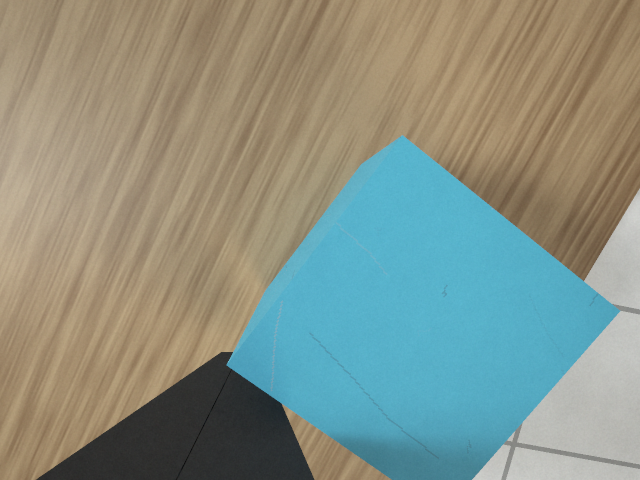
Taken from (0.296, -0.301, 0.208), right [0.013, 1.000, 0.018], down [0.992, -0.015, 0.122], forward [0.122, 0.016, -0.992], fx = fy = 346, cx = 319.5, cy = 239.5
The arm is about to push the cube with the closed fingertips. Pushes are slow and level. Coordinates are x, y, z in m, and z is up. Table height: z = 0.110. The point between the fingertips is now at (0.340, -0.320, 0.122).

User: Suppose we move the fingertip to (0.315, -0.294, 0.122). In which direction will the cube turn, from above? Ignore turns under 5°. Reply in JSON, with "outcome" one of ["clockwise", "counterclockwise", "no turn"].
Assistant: {"outcome": "clockwise"}
